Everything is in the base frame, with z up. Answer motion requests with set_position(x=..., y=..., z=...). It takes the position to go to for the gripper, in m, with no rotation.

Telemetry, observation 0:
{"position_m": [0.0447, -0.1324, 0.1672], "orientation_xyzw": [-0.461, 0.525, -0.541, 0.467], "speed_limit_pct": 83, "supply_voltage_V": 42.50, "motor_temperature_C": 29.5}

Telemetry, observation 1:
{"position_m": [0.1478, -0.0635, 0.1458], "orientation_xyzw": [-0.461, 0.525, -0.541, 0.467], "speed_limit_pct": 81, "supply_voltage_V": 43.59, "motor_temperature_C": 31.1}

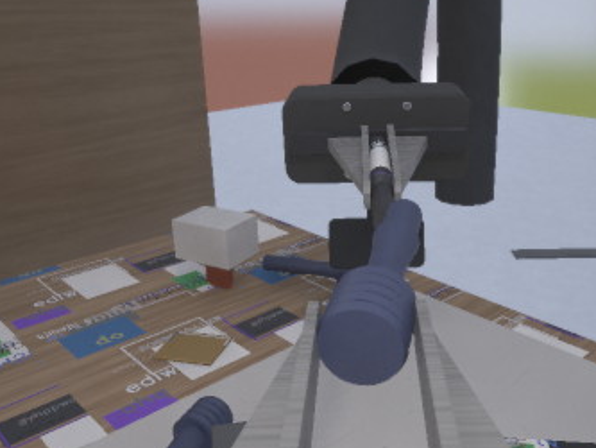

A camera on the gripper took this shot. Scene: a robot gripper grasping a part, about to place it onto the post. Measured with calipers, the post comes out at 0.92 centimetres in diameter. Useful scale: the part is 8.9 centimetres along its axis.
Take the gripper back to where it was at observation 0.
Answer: set_position(x=0.0447, y=-0.1324, z=0.1672)

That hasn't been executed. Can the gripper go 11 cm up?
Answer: set_position(x=0.1478, y=-0.0635, z=0.2558)
